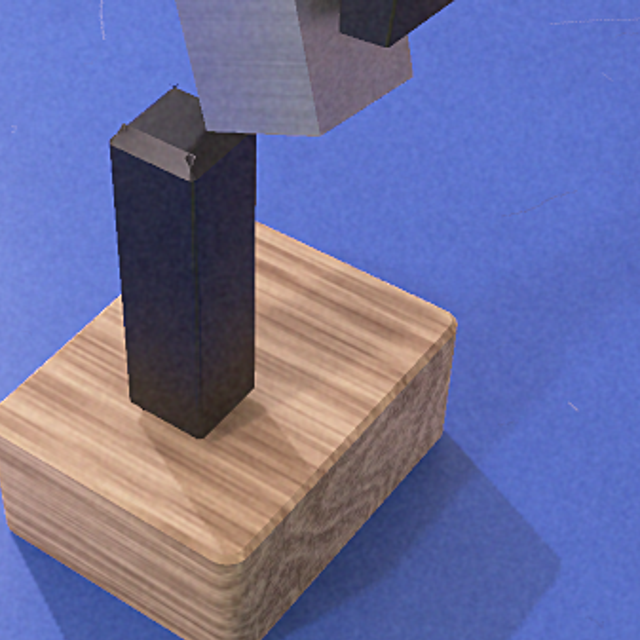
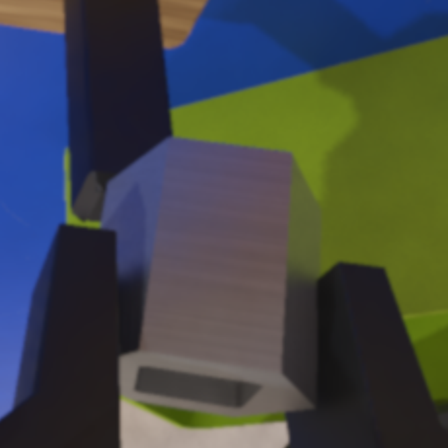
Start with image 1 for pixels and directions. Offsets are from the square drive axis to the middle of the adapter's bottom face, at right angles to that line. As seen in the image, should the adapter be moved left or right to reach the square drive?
Left

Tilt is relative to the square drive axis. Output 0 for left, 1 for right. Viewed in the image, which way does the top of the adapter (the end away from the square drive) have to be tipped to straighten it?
1

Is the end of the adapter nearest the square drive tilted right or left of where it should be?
right

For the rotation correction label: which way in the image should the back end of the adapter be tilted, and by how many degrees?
Right, 11°

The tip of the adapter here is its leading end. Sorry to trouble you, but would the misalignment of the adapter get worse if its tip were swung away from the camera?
No

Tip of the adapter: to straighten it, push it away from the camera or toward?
Away

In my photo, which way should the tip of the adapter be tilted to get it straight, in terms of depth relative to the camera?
Away from the camera

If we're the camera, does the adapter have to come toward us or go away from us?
toward us

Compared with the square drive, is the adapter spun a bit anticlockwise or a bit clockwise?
anticlockwise
